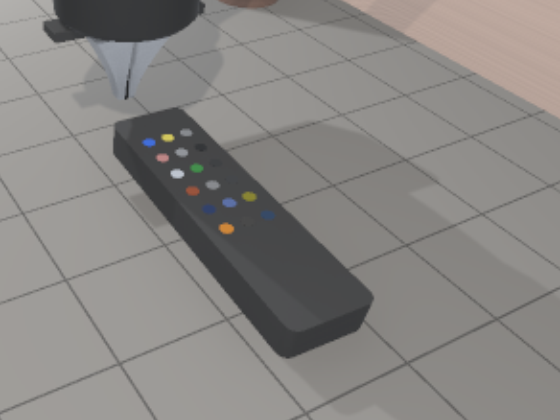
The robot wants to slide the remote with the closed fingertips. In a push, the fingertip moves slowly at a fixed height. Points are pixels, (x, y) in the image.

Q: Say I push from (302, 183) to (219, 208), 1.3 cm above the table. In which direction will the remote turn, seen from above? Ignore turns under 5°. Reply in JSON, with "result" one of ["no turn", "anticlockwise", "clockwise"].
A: {"result": "no turn"}
